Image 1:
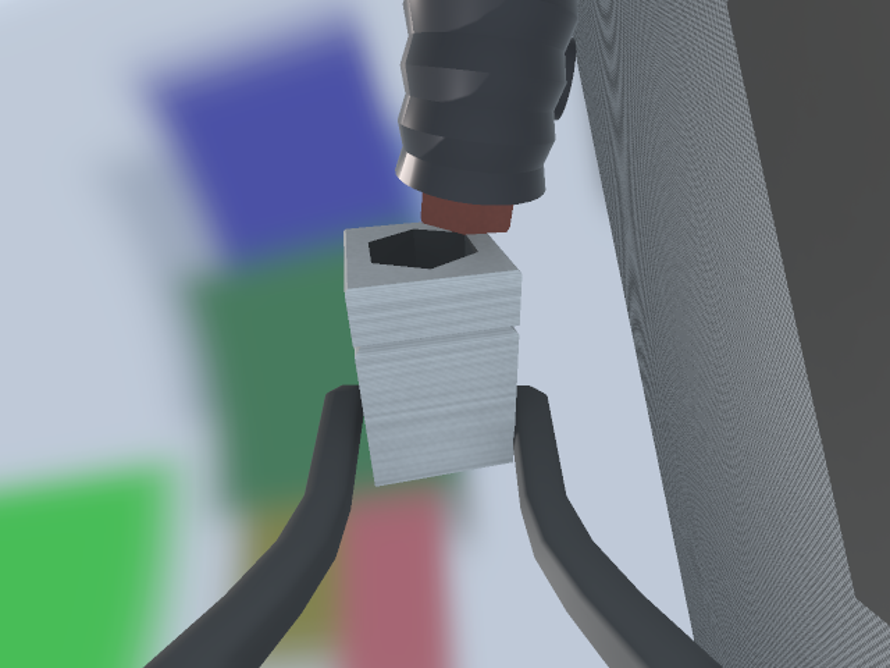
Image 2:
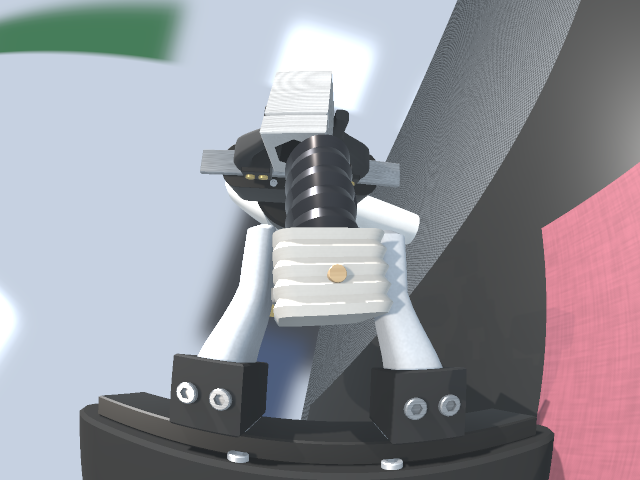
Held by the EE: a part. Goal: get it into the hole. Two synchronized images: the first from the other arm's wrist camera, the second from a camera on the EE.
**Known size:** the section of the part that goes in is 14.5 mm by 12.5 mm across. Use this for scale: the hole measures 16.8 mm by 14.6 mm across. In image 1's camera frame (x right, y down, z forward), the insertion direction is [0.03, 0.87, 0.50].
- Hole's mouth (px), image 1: [421, 246]
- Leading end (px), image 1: [464, 221]
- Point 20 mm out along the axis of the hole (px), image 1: [410, 88]
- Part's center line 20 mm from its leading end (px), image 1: [482, 65]
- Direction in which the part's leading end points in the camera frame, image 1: [-0.10, 0.88, 0.47]
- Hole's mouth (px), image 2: [297, 154]
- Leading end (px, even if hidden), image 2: [315, 154]
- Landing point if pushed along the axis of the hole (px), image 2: [316, 149]
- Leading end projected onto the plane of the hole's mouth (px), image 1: [464, 235]
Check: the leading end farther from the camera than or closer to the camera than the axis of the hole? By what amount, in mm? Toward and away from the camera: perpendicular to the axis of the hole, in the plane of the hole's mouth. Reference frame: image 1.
Farther, 4 mm
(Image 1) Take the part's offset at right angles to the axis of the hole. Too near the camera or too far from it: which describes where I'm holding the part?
Too far from it.
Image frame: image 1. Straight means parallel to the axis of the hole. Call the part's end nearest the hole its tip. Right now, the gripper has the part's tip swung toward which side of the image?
Left
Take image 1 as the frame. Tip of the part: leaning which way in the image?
Left
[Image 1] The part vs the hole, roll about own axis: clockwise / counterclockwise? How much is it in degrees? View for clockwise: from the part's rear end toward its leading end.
Clockwise, 12°
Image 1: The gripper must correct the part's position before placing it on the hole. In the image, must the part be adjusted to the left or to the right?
To the left
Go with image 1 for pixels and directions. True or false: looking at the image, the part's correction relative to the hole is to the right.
False
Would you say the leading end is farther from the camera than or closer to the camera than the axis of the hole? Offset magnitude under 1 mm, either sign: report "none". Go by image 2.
Closer
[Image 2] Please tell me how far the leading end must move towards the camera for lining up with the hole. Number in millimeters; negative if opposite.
-4
